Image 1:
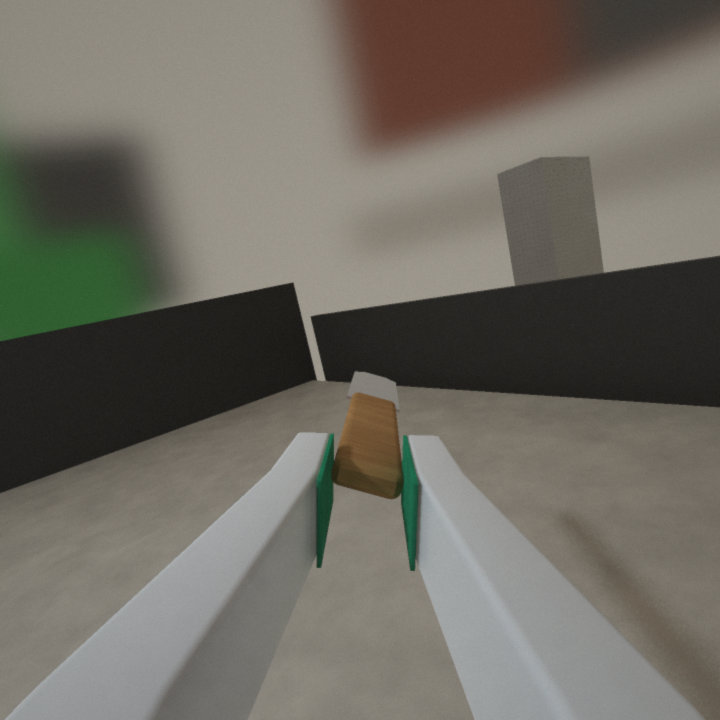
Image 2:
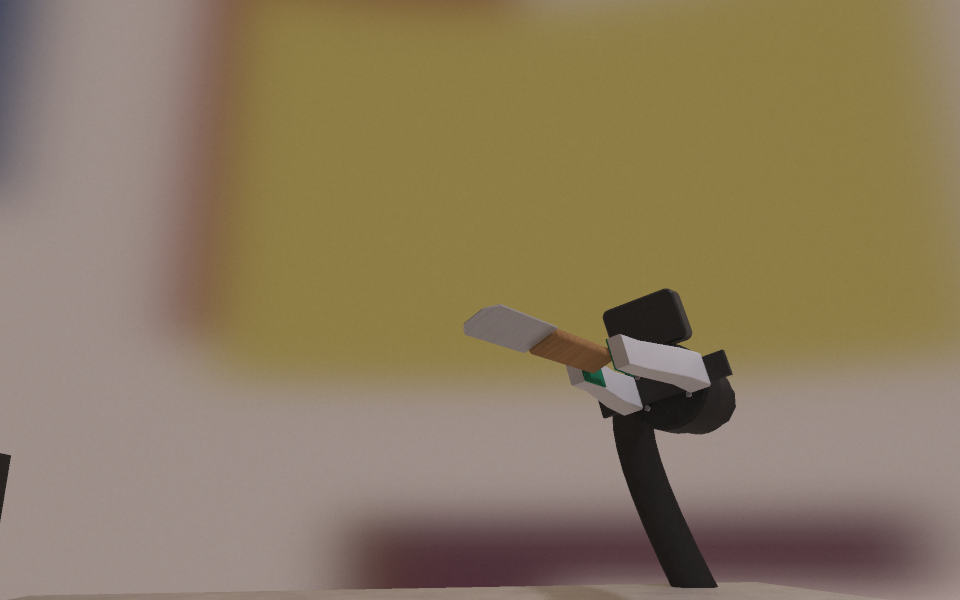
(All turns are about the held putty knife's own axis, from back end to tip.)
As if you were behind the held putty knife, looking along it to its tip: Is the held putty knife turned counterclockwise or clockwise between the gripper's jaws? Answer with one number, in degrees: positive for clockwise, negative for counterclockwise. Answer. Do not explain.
14
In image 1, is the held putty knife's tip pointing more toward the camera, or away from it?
away
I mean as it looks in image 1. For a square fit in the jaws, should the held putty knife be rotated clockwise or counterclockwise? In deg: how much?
counterclockwise, 14°
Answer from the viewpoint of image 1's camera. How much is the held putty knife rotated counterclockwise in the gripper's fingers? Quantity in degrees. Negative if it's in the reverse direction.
-14
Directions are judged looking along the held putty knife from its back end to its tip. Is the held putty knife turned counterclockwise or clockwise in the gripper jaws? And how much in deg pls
clockwise, 14°
